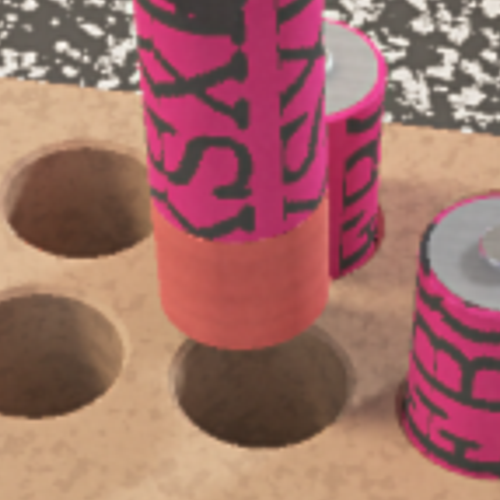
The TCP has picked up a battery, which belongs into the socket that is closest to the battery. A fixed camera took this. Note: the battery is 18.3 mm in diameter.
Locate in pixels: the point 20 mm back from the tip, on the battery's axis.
(236, 149)
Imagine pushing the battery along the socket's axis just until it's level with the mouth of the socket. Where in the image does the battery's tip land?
(243, 344)
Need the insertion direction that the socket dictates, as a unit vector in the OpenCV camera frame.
[-0.01, 0.66, 0.75]
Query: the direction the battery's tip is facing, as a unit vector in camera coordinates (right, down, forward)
[0.04, 0.68, 0.73]
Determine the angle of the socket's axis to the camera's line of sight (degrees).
43
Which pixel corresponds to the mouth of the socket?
(261, 379)
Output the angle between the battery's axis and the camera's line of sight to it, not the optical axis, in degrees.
46
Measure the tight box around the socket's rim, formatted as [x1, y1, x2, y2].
[174, 317, 348, 444]
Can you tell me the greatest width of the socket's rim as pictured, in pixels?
174
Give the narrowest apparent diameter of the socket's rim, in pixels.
127
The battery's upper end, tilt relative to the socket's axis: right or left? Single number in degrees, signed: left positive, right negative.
3
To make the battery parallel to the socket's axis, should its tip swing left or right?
Left
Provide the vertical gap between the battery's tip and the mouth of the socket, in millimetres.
8.2
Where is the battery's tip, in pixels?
(244, 291)
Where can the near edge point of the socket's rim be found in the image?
(260, 444)
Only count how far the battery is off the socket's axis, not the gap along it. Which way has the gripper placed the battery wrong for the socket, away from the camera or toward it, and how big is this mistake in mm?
Away from the camera, 5.1 mm.
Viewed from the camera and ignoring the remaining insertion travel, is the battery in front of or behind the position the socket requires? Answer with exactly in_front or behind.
behind
